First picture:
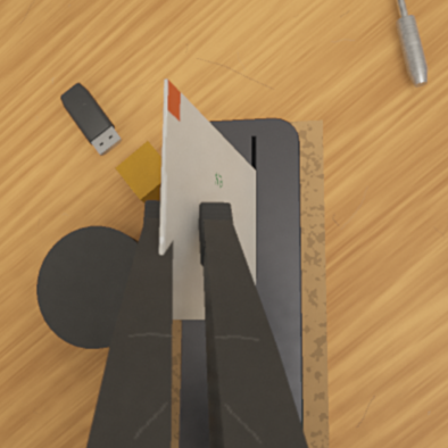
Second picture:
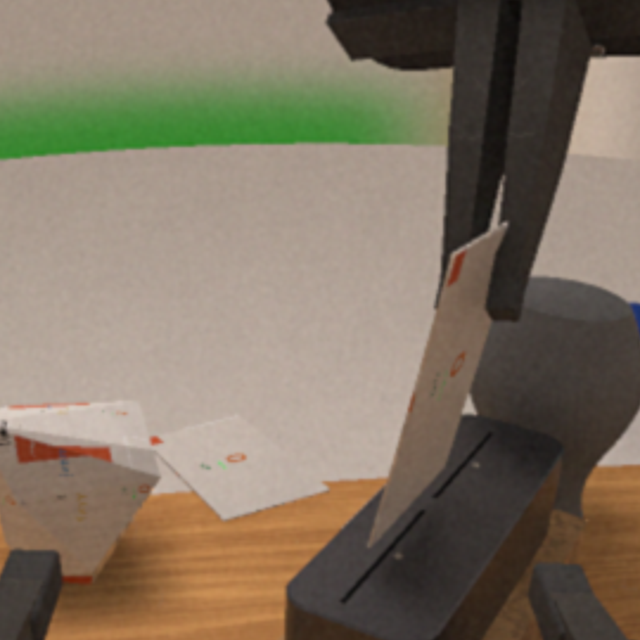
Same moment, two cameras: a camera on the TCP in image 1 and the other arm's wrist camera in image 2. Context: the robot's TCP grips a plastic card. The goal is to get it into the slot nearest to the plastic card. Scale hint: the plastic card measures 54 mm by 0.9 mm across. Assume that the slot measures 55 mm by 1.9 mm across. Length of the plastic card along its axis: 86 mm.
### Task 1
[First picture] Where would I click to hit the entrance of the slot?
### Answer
(253,205)

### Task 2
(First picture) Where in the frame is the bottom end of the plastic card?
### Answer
(254,244)

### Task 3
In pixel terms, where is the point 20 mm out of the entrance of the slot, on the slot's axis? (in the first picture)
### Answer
(250,194)

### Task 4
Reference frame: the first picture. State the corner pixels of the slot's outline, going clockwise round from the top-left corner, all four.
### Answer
(251,137), (256,137), (256,277), (251,277)

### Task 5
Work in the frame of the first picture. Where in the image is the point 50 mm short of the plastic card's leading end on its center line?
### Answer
(212,221)

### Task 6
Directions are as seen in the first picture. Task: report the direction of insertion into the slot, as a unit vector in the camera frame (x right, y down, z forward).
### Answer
[0.23, 0.17, 0.96]

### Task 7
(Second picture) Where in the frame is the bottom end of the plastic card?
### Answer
(408,504)

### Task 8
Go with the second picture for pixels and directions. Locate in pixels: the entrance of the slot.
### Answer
(386,553)

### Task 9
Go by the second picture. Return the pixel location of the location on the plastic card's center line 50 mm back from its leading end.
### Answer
(455,355)

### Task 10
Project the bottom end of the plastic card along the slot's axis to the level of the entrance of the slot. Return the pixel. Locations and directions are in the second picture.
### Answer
(406,527)

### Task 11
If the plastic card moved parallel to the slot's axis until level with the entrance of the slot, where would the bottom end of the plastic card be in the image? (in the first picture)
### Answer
(255,247)

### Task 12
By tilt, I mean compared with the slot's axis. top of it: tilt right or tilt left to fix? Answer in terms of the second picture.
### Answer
left

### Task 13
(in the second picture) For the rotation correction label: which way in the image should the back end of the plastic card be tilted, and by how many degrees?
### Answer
Left, 10°

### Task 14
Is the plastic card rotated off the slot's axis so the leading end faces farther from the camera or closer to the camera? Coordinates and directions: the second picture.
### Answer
Farther

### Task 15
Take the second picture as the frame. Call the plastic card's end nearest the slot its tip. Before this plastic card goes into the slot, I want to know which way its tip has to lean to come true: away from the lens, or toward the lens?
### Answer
Toward the lens

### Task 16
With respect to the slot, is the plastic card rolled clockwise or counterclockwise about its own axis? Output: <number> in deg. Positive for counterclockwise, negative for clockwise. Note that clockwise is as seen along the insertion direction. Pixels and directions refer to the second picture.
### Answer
0

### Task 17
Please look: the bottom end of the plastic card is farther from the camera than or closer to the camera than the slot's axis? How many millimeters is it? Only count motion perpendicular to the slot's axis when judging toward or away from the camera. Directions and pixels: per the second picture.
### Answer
Farther, 14.9 mm

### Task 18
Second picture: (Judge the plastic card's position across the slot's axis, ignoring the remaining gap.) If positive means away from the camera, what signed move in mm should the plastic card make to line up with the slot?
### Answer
-14.9 mm

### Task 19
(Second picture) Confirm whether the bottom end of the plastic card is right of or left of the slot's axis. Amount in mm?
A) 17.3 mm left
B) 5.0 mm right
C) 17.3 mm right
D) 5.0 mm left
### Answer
B

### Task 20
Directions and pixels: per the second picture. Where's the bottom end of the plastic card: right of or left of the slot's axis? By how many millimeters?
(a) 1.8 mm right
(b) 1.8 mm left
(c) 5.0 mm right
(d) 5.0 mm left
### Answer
c

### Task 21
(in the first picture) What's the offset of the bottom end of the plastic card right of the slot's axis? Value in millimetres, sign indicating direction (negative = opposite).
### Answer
+0.3

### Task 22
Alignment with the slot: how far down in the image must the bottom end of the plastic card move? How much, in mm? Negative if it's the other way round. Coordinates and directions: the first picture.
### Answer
-15.7

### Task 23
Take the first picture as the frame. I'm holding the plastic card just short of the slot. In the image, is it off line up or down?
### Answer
down
